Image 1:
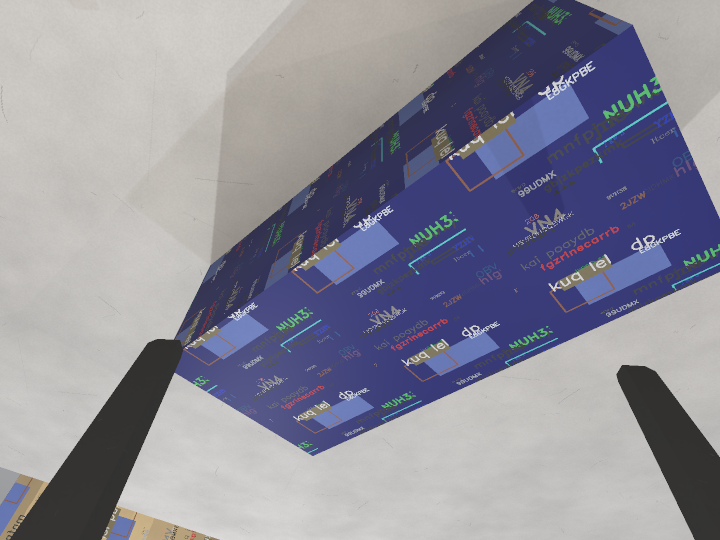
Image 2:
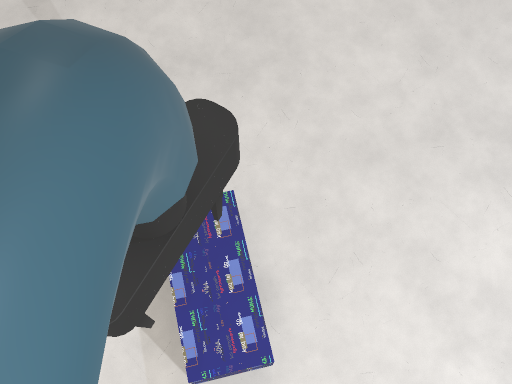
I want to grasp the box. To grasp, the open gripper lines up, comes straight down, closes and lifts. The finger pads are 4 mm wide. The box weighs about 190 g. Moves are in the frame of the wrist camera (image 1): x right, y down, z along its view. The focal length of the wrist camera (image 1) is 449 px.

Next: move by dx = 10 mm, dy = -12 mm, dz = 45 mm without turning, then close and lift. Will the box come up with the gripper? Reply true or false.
false
